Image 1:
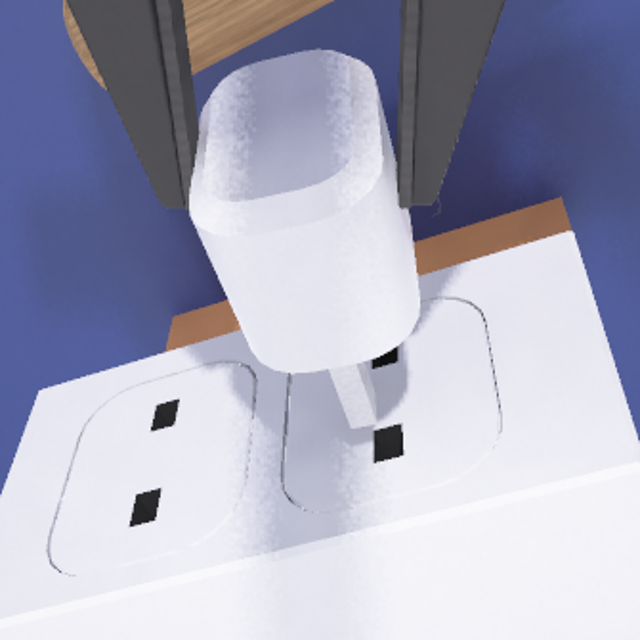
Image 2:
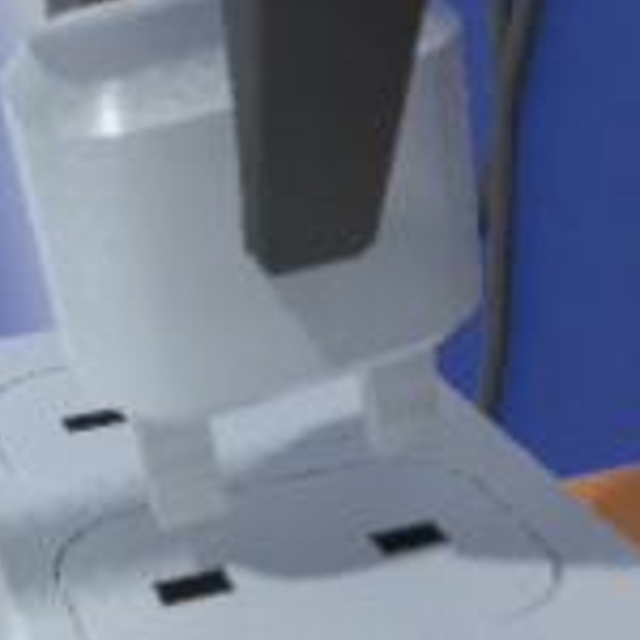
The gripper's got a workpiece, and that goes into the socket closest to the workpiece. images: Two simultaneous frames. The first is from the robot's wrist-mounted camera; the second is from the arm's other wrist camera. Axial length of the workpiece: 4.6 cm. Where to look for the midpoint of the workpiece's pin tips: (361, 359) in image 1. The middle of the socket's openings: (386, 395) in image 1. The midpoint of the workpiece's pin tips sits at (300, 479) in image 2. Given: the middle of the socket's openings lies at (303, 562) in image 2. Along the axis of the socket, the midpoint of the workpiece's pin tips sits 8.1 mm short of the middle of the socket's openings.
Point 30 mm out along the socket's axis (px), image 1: (319, 251)
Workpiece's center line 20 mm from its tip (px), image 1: (329, 268)
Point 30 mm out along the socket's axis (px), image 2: (284, 266)
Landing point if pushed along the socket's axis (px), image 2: (304, 553)
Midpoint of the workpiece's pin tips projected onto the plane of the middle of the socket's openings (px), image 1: (377, 394)
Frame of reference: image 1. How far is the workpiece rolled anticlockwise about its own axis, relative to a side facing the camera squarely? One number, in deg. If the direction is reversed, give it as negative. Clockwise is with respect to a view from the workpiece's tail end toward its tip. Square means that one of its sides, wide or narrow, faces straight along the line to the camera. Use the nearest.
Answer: -11
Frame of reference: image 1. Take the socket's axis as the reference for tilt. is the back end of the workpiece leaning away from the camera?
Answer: no
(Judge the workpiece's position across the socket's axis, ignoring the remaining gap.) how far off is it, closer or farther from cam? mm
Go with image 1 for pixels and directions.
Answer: farther, 1.0 mm
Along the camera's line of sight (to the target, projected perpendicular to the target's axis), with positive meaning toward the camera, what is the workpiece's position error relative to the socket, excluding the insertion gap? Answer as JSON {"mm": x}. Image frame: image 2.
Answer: {"mm": -1.6}
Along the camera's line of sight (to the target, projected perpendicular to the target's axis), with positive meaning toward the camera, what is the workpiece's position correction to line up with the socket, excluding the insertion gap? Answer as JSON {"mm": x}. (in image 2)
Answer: {"mm": 1.6}
